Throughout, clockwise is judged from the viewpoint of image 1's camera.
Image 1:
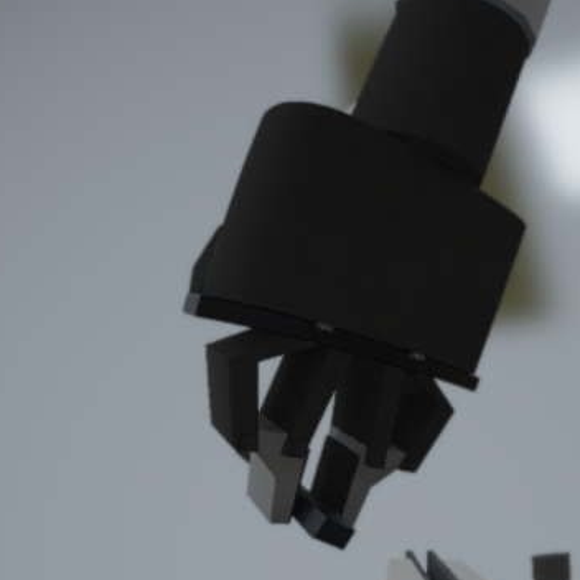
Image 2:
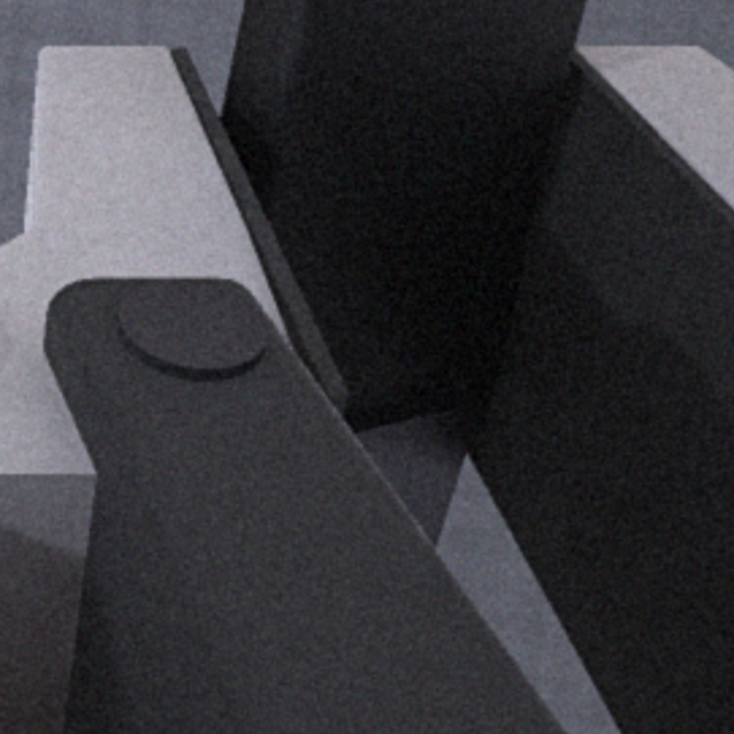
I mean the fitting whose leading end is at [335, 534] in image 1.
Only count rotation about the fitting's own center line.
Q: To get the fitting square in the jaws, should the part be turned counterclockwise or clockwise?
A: Counterclockwise
